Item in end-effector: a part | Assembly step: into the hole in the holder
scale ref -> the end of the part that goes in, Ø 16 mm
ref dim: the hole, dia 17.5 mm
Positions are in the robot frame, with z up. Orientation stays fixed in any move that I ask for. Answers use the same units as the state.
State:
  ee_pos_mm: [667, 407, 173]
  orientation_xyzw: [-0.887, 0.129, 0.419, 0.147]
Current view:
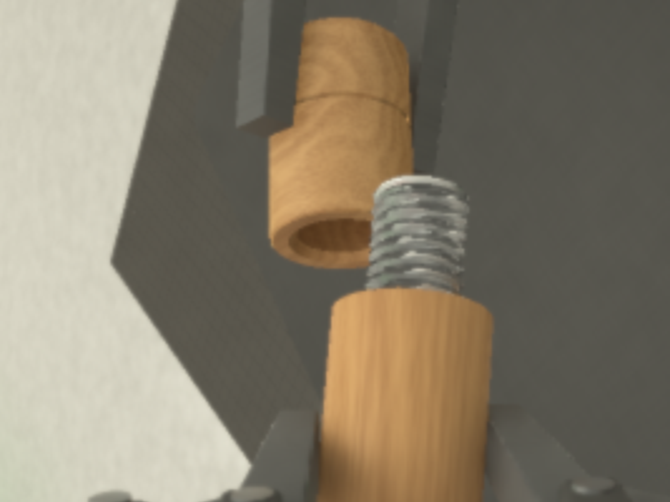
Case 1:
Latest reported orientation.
[-0.887, 0.129, 0.419, 0.147]
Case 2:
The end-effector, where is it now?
[667, 407, 173]
